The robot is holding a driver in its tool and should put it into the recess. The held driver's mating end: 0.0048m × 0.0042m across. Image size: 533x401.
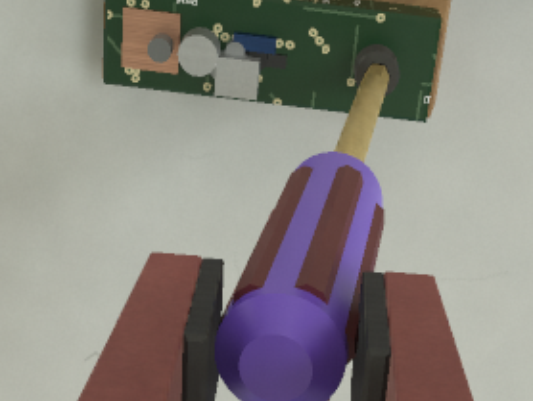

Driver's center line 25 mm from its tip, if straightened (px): (381, 108)
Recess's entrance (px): (377, 75)
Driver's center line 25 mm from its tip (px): (366, 106)
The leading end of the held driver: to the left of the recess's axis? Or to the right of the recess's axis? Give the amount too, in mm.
0 mm
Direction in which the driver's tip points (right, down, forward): [0.09, -0.51, 0.86]
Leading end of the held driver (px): (377, 75)
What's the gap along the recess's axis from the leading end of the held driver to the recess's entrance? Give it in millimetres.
Unclear when looking along the axis: about 0 to 21 mm. A look from the side would settle it.
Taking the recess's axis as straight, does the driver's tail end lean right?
No
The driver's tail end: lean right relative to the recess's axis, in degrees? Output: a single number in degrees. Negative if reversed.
-6
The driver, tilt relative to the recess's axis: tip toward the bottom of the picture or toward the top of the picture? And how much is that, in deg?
1° down
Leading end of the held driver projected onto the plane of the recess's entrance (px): (377, 75)
